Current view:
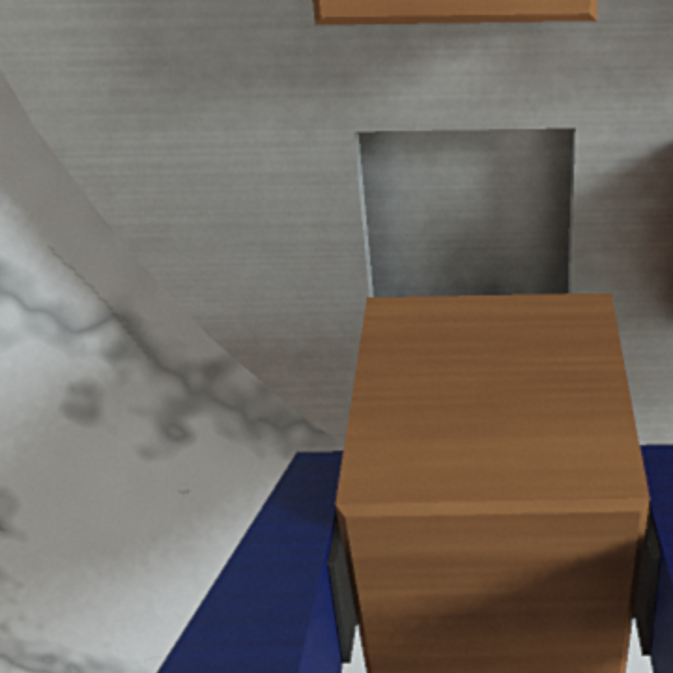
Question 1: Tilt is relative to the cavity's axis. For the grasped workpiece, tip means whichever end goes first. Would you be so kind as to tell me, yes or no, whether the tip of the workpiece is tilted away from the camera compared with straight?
No

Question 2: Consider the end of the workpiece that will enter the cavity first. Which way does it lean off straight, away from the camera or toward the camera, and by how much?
Toward the camera, 10°

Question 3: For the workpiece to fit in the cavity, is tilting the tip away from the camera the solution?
Yes

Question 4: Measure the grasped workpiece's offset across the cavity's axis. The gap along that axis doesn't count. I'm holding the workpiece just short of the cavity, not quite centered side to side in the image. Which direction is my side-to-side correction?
Leftward.

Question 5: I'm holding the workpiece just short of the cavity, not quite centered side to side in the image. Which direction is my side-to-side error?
Rightward.

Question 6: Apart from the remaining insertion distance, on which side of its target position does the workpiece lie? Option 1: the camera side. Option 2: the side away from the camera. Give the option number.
2

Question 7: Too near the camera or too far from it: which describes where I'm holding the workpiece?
Too far from it.

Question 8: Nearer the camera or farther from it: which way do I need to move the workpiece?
Nearer the camera.
